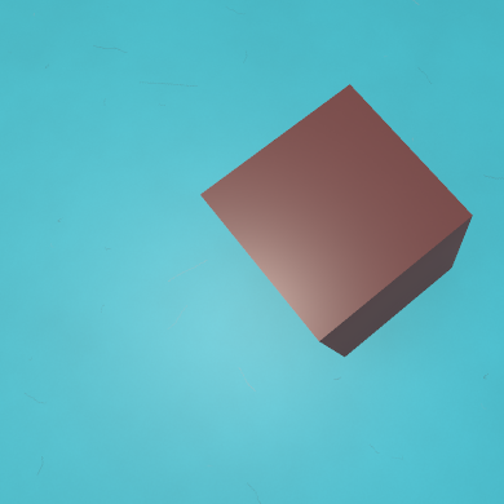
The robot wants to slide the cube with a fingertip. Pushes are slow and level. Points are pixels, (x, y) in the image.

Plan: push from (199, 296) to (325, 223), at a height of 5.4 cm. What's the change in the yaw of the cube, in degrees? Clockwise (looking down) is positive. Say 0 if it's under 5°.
0
